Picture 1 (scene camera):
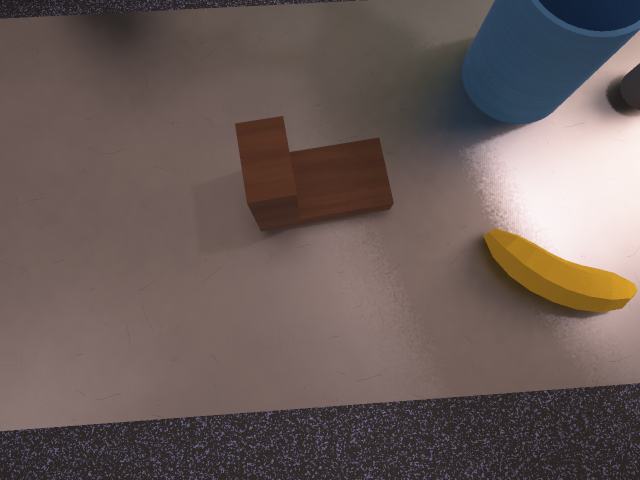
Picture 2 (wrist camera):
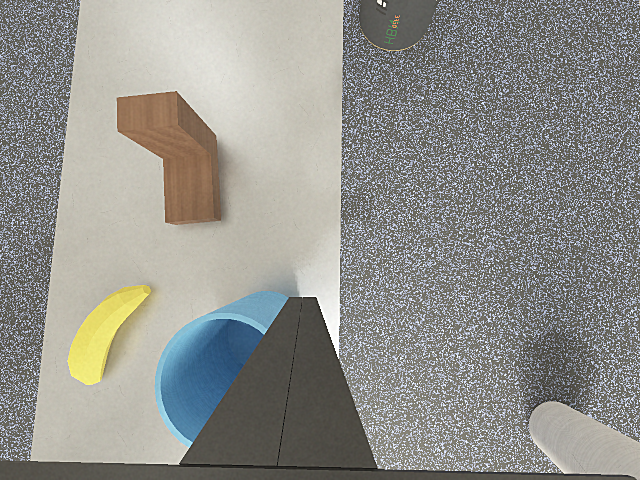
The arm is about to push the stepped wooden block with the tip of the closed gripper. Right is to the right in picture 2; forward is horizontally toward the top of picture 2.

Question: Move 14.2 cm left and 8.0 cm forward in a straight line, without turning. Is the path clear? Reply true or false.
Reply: true
